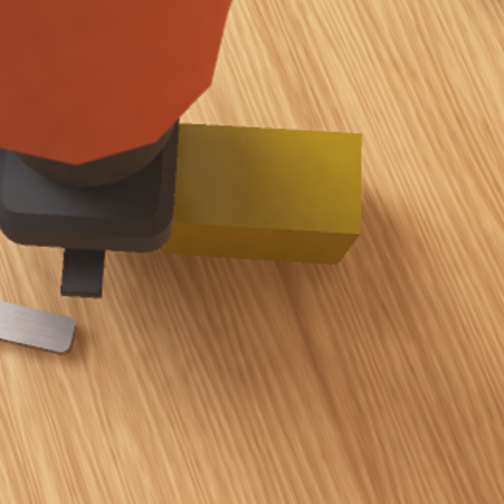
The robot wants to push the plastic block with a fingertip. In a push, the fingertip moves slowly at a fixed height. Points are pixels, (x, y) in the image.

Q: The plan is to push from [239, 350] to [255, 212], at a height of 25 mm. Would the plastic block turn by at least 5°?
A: No
